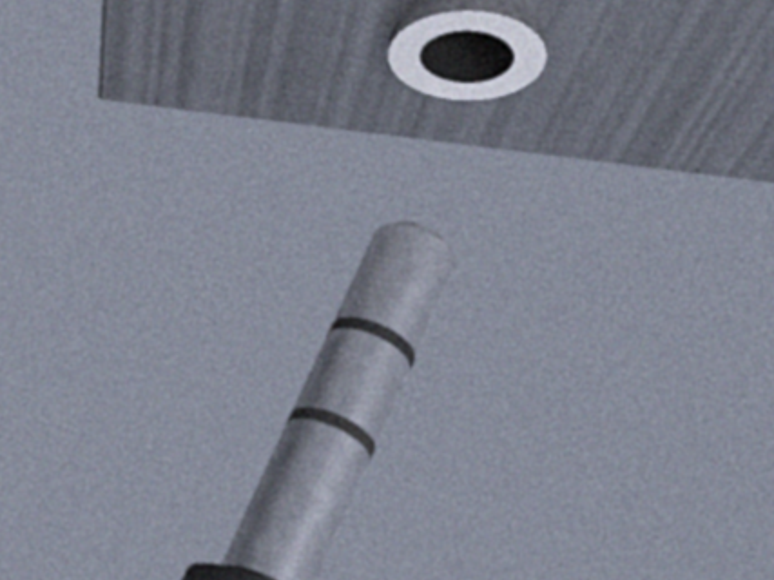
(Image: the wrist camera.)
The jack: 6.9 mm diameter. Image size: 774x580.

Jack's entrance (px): (466, 57)
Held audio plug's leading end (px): (419, 239)
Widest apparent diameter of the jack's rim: 95 px
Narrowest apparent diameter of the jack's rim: 53 px
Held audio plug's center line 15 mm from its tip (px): (340, 413)
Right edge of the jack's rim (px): (514, 58)
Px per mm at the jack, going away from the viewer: 7.8
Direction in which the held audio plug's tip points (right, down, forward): [0.42, -0.85, 0.32]
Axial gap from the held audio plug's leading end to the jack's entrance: 13.6 mm
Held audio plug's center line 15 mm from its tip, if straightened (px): (405, 430)
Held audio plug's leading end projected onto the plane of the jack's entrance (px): (430, 79)

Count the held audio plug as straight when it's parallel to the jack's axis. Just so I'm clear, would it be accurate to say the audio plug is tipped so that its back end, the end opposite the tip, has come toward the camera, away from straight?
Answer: Yes

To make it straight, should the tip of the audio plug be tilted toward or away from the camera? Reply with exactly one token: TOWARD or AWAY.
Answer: TOWARD

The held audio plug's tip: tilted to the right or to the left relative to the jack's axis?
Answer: Right

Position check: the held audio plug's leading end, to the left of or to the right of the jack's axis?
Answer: Left

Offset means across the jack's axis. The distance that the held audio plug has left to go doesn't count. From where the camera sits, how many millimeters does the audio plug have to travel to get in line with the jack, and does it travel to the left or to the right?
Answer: 2.5 mm, to the right

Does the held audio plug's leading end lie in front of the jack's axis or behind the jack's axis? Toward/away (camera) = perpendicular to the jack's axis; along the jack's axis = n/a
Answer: Behind
